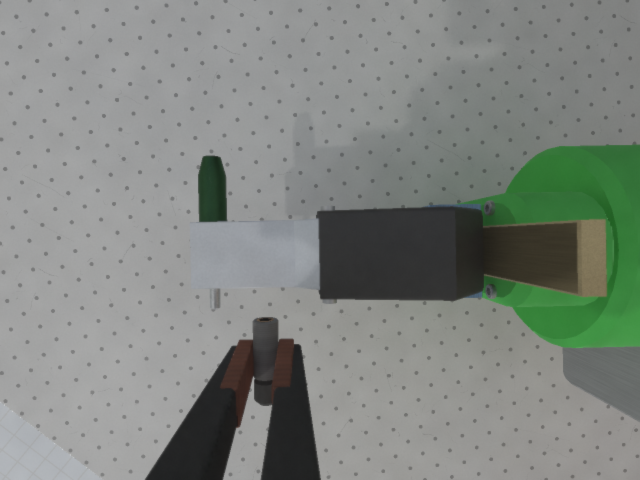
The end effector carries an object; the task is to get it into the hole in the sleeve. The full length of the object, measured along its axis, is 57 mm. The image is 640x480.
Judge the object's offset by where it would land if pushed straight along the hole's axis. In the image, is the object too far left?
Yes
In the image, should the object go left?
No
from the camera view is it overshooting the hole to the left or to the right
to the left
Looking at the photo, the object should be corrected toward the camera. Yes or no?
Yes
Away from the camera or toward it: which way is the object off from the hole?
away
